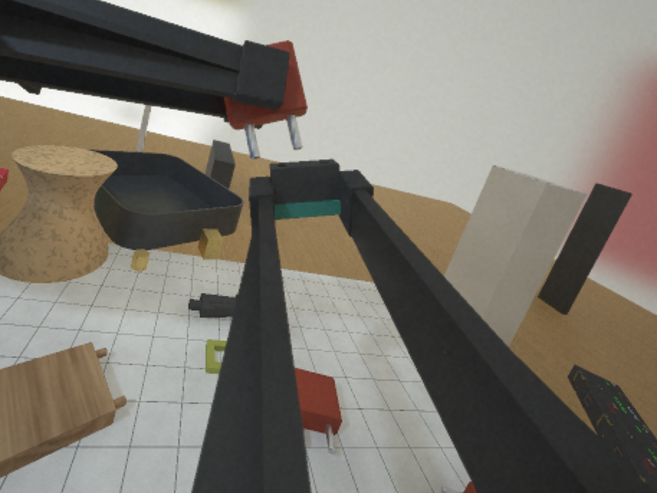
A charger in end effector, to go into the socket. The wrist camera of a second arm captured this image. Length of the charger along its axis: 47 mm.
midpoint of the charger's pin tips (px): [276, 154]
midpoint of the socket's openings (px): [303, 163]
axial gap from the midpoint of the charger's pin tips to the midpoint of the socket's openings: 5.9 mm
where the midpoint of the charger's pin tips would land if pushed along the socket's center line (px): [277, 167]
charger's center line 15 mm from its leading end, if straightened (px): [274, 119]
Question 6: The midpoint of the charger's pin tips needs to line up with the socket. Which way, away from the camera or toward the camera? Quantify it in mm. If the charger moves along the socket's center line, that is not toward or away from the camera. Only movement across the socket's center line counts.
Unclear from this view: somewhere between 2.0 mm away and 15.0 mm away. A closer look or another angle would help.
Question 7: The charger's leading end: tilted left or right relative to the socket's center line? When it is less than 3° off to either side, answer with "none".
right
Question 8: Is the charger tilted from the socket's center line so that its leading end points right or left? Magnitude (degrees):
right, 9°
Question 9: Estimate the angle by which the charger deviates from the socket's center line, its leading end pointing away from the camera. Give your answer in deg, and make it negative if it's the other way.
-17
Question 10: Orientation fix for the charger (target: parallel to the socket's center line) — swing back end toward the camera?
yes
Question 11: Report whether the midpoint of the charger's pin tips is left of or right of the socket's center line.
left
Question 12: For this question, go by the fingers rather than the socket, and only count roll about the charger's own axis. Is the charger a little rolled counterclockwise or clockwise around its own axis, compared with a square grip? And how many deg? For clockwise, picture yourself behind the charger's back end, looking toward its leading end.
clockwise, 18°
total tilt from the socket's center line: 19°
